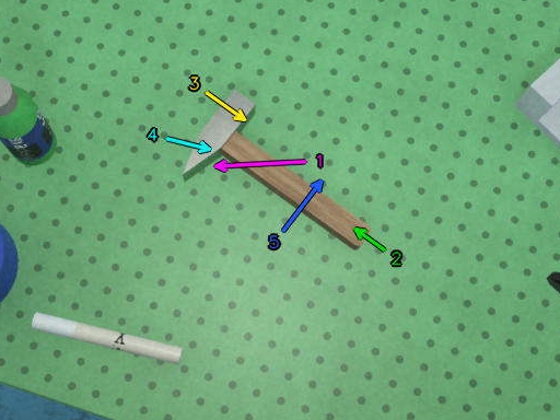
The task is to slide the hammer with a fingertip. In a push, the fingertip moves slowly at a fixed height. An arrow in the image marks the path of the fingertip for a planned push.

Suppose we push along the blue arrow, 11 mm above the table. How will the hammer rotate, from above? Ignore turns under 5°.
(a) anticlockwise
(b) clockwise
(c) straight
a
